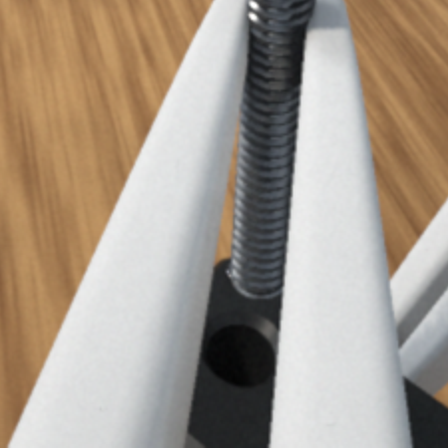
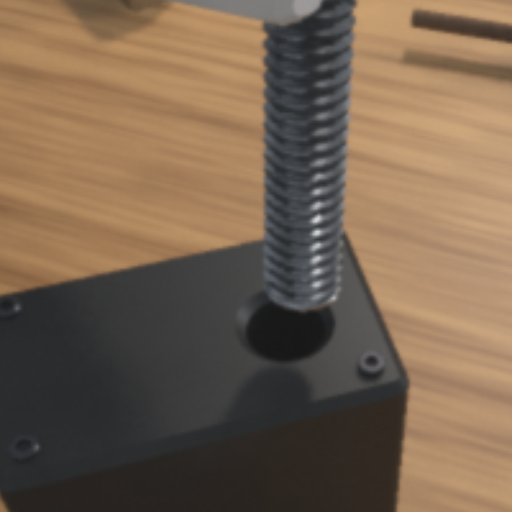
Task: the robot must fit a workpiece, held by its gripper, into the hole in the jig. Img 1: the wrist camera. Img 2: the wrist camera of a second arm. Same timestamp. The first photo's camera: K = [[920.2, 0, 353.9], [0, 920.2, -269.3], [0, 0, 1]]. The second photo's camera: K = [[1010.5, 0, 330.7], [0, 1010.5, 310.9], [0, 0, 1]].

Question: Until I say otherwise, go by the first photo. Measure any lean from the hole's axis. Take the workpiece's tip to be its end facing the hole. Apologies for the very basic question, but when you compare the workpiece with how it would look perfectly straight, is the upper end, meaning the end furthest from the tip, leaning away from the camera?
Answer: No
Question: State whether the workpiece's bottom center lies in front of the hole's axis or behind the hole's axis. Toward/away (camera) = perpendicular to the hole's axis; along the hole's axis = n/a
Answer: Behind
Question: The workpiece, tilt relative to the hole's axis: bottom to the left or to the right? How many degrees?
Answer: 9° right
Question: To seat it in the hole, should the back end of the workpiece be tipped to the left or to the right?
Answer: right
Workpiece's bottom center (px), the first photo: x=261, y=274
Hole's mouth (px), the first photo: x=243, y=347
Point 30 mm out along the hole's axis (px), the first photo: x=283, y=209
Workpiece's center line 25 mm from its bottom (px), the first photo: x=269, y=167
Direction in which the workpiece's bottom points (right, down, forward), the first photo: [-0.09, 0.95, 0.31]
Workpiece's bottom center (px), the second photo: x=302, y=289
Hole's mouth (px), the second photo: x=285, y=323
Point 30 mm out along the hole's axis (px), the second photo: x=277, y=189
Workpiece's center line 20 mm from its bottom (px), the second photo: x=305, y=175
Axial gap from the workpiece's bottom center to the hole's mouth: 0.0121 m
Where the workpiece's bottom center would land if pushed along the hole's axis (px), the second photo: x=303, y=338
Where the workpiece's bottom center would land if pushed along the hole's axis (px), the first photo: x=246, y=327
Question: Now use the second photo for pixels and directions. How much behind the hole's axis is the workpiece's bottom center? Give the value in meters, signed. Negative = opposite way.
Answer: -0.0033
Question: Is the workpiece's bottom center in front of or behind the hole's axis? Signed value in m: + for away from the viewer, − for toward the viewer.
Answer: -0.0033
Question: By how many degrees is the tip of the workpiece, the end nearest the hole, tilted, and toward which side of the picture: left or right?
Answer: 3° to the left
